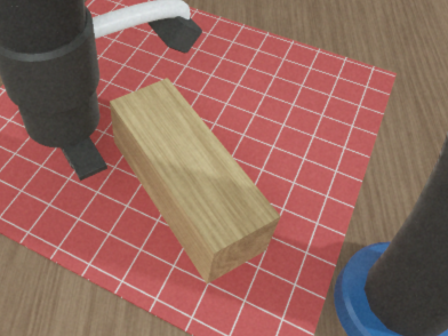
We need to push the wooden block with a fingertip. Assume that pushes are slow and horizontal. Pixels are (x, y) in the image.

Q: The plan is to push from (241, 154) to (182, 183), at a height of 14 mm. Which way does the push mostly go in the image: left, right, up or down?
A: left

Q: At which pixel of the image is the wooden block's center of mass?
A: (185, 174)

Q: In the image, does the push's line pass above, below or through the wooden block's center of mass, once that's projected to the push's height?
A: Through it

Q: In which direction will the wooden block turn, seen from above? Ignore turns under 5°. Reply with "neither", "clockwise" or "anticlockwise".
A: neither
